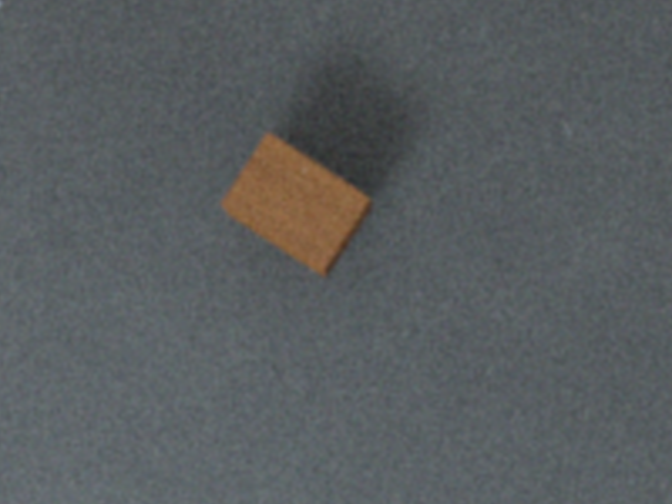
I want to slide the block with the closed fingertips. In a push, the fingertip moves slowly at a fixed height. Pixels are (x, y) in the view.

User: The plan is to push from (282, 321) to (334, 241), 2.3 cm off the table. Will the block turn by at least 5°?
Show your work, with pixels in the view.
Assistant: In the view, it goes mostly up.
The center of mass is at (298, 206).
The push's line passes right of the center of mass.
Pushing up, right of the center of mass, turns it counterclockwise.
Answer: Yes
